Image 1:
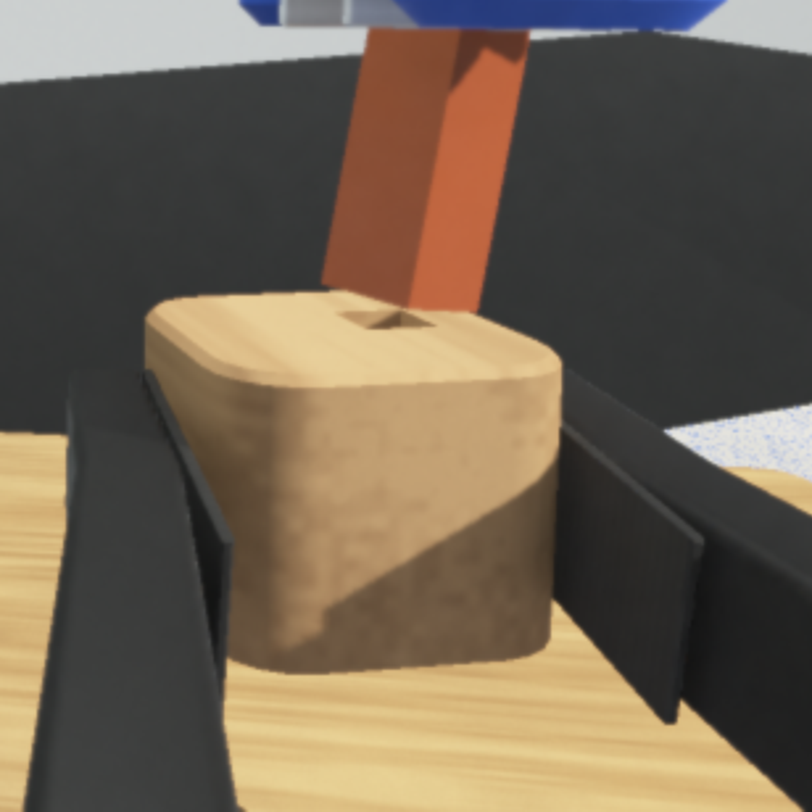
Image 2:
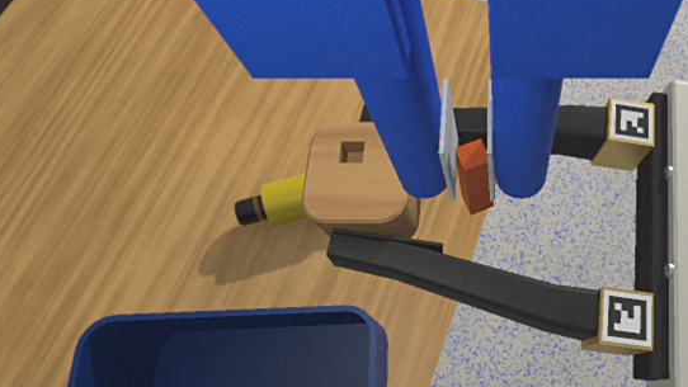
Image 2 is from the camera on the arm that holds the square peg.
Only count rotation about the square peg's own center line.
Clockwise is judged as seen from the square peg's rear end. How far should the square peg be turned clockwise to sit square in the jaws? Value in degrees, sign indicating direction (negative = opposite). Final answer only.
+24
